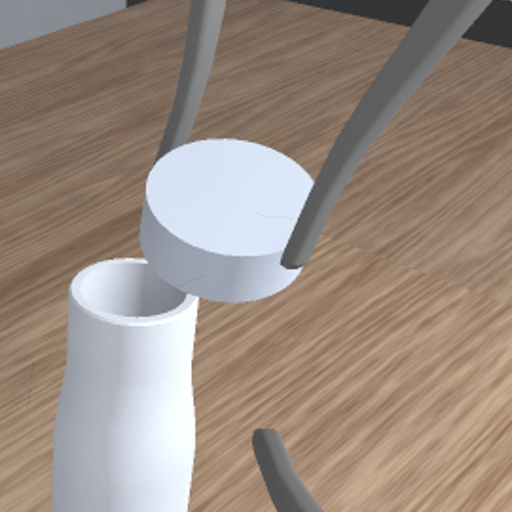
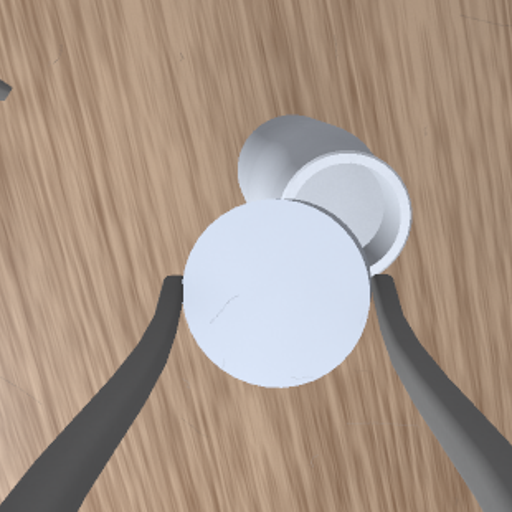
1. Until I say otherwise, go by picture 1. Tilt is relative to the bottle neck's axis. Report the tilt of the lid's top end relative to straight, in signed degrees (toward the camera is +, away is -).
+16°
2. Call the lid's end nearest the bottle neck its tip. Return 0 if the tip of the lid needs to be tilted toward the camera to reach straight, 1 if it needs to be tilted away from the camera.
0
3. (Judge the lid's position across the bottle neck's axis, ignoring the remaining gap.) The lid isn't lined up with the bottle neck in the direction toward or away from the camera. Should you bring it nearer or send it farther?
Farther
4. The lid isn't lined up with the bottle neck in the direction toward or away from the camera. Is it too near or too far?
Too near
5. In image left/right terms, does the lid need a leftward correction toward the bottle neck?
Yes
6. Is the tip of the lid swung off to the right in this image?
No.
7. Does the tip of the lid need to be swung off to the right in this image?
Yes.
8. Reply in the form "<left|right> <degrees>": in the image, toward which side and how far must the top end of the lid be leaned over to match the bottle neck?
left 4
